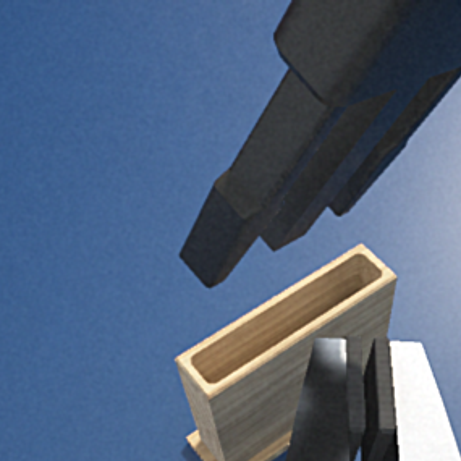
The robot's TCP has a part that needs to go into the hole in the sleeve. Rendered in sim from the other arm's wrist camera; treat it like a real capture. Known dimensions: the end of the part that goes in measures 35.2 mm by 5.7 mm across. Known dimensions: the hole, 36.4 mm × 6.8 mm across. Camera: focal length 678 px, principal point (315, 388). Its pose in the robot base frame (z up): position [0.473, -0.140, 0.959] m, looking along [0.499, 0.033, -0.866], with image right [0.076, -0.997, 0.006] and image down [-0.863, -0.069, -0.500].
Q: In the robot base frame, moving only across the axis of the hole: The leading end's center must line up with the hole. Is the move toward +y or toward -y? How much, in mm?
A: -y, 1.2 mm
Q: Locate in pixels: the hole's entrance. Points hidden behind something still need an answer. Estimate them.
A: (290, 314)
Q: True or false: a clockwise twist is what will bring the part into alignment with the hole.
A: True
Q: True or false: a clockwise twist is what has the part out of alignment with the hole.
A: False
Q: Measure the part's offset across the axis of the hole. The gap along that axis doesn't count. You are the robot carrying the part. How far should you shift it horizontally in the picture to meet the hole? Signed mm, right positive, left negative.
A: +1.7 mm
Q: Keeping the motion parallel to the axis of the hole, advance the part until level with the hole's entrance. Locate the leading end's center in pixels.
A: (280, 332)
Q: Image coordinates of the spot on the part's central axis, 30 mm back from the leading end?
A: (411, 40)
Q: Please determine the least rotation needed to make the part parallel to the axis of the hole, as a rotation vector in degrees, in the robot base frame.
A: [-30, -4, 0]
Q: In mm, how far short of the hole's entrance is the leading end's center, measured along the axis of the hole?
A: 23.9 mm
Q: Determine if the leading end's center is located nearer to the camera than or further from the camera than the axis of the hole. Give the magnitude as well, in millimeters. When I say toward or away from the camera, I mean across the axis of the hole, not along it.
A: nearer, 3.5 mm
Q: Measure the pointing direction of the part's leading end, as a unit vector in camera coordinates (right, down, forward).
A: [-0.51, 0.46, 0.73]
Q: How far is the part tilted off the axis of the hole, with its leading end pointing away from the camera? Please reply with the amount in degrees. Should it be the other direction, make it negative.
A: 0
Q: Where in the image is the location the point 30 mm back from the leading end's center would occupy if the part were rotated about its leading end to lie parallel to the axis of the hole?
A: (259, 6)
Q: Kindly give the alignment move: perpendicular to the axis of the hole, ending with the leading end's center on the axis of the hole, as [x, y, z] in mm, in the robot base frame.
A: [3.7, -1.2, 0.0]
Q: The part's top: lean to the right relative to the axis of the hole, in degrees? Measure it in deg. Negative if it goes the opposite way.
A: 30
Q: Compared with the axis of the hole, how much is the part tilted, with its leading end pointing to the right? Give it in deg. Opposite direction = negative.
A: -30
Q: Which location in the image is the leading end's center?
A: (273, 229)
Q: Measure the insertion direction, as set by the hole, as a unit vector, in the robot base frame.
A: [0.00, 0.00, -1.00]
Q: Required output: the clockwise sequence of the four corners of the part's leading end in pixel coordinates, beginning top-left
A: (176, 253), (325, 182), (350, 211), (208, 290)
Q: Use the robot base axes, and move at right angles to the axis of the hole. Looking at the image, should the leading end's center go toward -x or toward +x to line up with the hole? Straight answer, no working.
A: +x
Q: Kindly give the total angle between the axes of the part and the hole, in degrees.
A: 30°
